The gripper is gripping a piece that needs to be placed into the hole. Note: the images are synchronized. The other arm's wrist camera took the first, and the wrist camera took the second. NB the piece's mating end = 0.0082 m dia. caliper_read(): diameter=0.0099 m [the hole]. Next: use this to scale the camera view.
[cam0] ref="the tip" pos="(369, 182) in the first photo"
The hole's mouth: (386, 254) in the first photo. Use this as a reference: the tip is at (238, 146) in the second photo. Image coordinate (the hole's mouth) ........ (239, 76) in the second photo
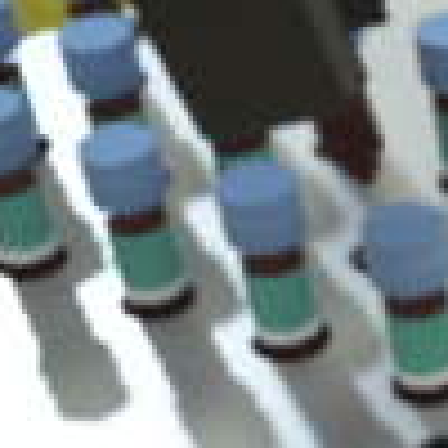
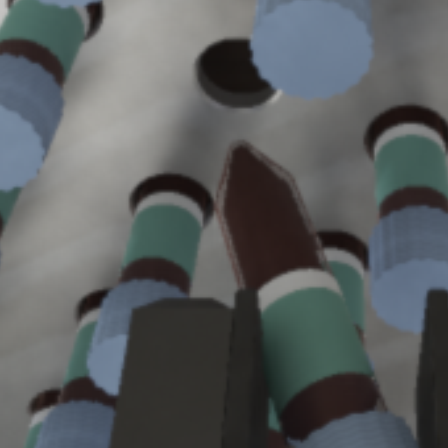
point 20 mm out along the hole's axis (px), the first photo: (362, 126)
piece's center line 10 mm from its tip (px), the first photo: (348, 132)
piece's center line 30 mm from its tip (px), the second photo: (327, 399)
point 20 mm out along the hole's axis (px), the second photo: (219, 198)
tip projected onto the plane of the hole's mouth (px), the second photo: (248, 77)
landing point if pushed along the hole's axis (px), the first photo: (383, 258)
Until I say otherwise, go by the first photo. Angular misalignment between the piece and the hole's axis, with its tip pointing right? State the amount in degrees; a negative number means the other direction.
8
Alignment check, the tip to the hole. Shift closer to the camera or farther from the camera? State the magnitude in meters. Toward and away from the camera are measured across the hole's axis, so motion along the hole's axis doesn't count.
farther, 0.0010 m
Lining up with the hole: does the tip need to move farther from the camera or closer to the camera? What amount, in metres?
farther, 0.0010 m
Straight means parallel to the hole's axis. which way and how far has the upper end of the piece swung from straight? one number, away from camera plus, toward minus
-17°
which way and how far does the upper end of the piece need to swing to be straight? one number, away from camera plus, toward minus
+17°
